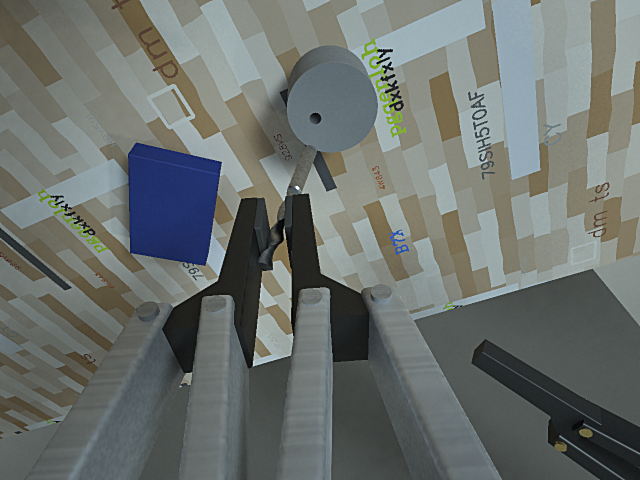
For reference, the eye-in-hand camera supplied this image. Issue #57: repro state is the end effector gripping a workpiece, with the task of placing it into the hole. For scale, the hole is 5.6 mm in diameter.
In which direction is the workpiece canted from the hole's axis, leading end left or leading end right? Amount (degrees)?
13 degrees right

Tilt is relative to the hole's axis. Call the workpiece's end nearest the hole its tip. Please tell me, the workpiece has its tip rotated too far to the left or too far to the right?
Too far to the right.

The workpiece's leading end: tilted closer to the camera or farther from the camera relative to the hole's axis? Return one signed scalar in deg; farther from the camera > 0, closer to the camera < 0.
-1

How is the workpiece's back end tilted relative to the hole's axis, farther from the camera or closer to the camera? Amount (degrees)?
1 degree farther
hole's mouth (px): [315, 118]
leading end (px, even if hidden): [310, 150]
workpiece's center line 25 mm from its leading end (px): [297, 183]
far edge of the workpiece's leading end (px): [311, 154]
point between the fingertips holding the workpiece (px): [278, 218]
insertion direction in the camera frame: [-0.04, -0.65, 0.76]
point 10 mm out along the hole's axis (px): [316, 127]
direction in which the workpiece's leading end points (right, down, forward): [0.18, -0.66, 0.73]
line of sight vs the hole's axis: 22 degrees
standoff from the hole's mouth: 31 mm
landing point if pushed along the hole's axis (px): [308, 119]
